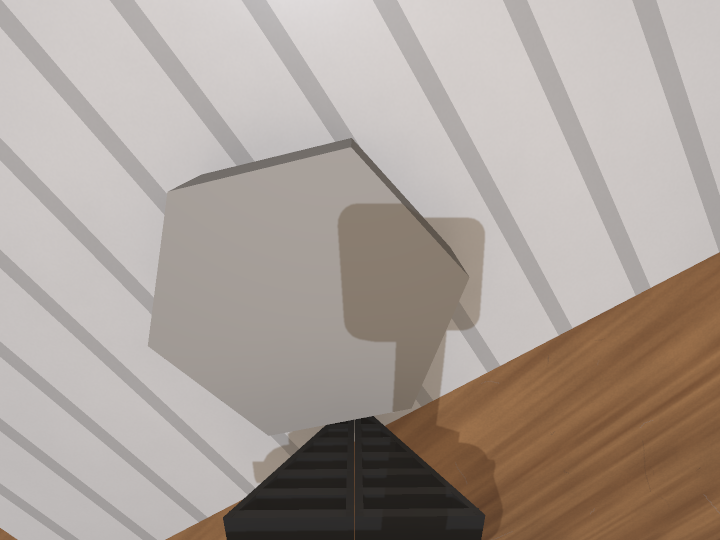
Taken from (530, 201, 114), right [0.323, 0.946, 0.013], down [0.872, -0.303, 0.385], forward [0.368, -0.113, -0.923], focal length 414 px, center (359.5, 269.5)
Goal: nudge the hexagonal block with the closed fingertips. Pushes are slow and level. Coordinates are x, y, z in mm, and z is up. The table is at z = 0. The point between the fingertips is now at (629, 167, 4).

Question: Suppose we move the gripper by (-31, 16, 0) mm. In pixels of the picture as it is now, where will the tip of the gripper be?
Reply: (369, 339)

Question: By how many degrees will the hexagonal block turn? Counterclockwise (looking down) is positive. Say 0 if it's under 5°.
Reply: 6
